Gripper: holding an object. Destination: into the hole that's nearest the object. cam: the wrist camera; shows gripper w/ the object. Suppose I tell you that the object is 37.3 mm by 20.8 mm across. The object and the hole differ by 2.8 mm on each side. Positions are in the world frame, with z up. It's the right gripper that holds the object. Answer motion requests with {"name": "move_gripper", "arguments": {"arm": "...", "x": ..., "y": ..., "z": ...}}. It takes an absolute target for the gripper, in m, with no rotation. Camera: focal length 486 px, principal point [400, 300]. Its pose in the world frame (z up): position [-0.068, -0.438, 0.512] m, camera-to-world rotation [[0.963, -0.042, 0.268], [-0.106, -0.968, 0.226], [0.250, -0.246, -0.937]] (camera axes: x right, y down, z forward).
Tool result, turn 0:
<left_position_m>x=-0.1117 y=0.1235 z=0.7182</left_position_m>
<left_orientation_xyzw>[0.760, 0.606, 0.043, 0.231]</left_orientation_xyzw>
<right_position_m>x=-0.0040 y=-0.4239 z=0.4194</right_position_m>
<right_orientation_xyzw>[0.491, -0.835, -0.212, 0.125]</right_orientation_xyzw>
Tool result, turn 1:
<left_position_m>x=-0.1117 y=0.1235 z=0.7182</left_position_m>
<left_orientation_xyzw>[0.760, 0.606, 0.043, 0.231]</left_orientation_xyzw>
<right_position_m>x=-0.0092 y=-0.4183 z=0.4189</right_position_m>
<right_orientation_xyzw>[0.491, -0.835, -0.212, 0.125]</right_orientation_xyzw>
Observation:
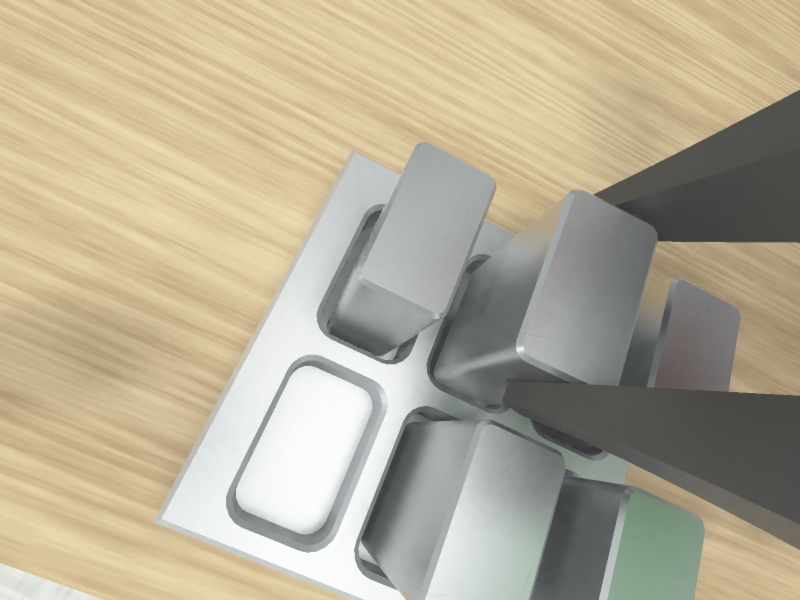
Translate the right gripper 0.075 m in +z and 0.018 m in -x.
{"name": "move_gripper", "arguments": {"arm": "right", "x": -0.0272, "y": -0.4183, "z": 0.4939}}
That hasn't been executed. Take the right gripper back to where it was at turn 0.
{"name": "move_gripper", "arguments": {"arm": "right", "x": -0.0040, "y": -0.4239, "z": 0.4194}}
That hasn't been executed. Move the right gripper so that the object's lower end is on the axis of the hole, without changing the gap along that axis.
{"name": "move_gripper", "arguments": {"arm": "right", "x": -0.0066, "y": -0.4169, "z": 0.4189}}
